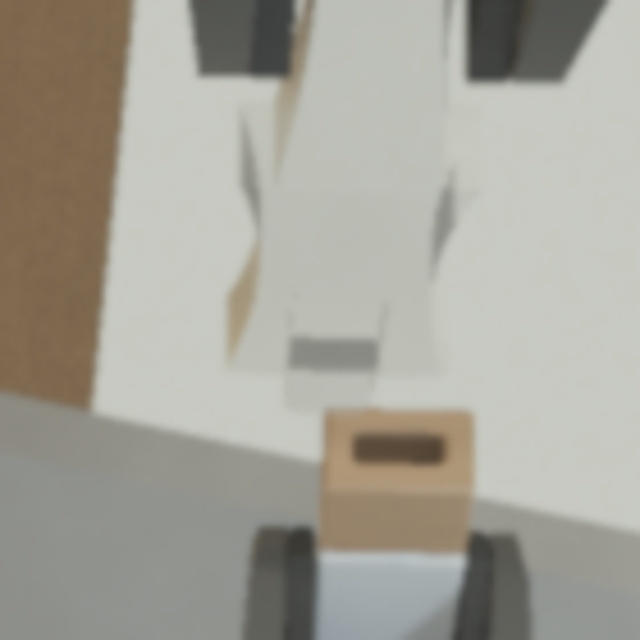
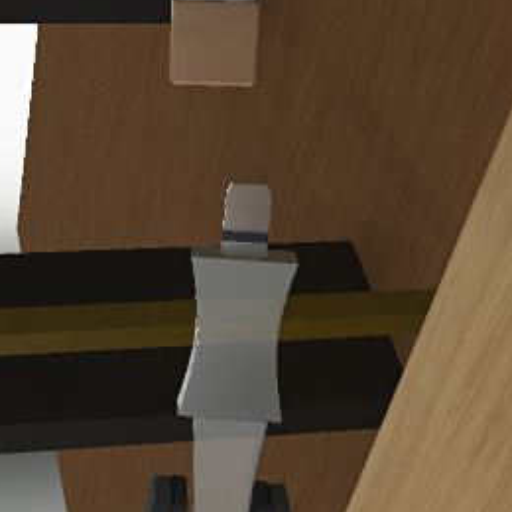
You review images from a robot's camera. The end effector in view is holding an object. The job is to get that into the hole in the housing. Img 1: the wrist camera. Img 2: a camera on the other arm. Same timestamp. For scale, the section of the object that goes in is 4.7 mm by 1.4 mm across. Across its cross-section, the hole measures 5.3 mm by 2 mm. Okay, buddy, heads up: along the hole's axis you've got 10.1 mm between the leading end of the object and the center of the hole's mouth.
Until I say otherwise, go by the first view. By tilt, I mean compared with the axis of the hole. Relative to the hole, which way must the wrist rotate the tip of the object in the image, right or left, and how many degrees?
Right, 2 degrees
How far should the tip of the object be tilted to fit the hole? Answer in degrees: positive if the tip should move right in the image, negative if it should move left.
+2°
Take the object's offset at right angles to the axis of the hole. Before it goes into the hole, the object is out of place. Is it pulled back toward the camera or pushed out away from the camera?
Pulled back
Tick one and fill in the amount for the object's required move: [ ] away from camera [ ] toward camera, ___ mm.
Away from camera, 2.9 mm
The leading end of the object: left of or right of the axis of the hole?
left
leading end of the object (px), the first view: [326, 404]
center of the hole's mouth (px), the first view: [399, 447]
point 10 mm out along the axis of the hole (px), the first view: [407, 361]
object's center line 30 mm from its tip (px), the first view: [368, 84]
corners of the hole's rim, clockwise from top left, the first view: [352, 429], [446, 432], [446, 464], [351, 462]
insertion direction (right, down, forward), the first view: [0.01, 0.35, 0.94]
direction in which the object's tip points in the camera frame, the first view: [-0.03, 0.36, 0.93]
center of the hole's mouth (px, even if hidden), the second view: [211, 81]
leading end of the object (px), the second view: [250, 185]
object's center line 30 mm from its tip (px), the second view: [225, 452]
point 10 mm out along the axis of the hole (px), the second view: [207, 176]
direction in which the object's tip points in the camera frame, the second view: [0.07, -0.96, -0.29]
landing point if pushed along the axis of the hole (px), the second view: [255, 87]
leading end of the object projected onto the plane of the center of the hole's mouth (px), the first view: [322, 489]
